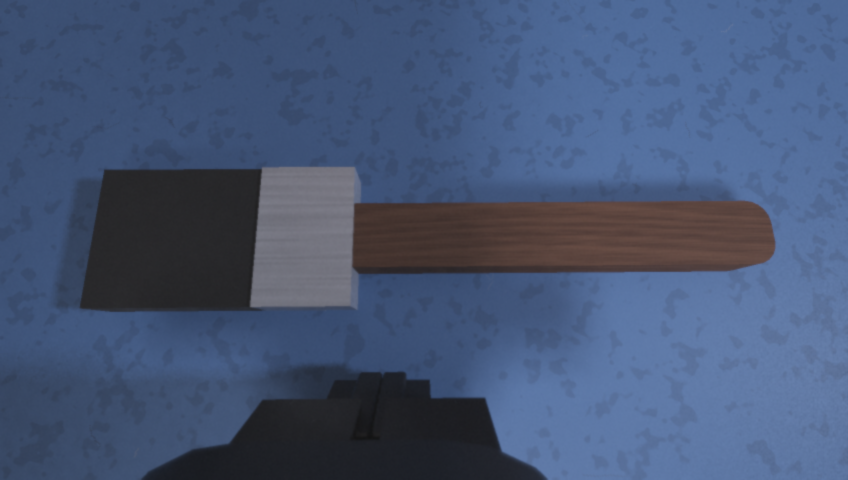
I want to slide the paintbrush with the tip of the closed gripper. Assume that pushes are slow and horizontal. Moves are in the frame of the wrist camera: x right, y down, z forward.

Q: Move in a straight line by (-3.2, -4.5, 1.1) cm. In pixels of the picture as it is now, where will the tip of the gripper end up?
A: (271, 238)

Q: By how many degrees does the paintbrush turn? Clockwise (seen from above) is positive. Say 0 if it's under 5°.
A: 16
